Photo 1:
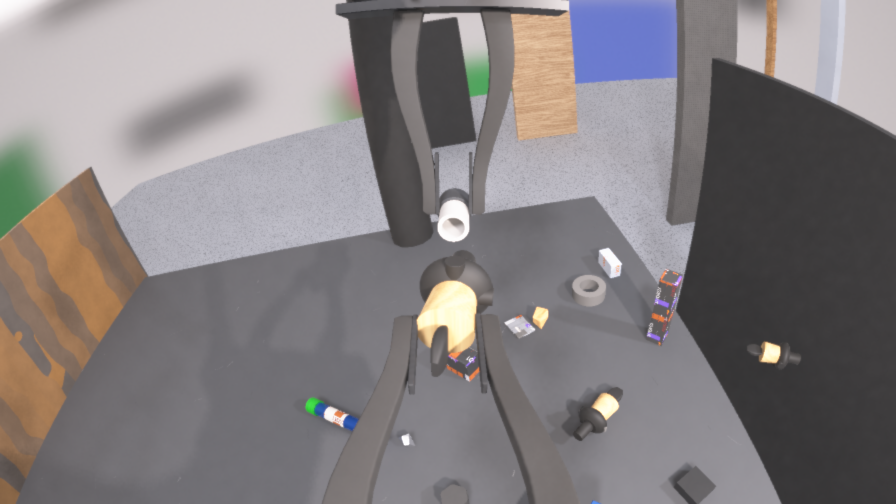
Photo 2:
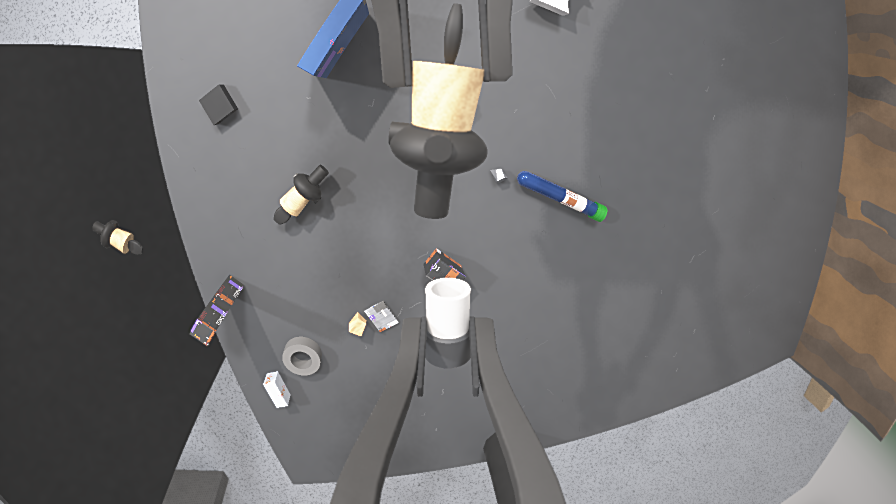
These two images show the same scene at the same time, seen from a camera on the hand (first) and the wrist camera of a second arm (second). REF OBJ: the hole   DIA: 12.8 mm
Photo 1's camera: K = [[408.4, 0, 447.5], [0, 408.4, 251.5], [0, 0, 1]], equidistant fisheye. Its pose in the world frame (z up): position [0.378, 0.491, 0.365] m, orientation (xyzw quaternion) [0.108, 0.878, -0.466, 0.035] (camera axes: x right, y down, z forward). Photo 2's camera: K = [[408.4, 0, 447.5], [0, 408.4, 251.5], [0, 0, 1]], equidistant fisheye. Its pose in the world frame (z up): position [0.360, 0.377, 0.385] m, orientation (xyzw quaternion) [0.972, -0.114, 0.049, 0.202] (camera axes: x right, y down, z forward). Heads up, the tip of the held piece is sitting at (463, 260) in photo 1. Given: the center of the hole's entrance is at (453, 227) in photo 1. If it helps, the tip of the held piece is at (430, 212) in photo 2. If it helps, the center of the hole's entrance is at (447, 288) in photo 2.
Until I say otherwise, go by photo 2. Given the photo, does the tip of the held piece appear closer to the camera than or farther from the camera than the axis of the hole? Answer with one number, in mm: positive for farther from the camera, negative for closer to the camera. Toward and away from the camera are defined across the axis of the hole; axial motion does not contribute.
1.1
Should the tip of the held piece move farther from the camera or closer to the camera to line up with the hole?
closer
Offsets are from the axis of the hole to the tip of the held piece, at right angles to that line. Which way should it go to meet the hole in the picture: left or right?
Right
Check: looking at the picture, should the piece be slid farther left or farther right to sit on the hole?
Farther right
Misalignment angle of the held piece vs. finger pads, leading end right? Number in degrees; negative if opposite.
-11
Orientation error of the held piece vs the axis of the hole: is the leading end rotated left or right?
left
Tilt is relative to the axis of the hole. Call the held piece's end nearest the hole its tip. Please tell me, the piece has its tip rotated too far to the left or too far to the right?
Too far to the left.
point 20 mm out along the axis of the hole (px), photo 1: (451, 247)
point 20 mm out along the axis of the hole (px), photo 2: (447, 240)
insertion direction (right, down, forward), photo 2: [0.00, 0.90, 0.43]
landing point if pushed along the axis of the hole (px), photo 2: (432, 287)
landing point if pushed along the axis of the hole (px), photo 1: (464, 229)
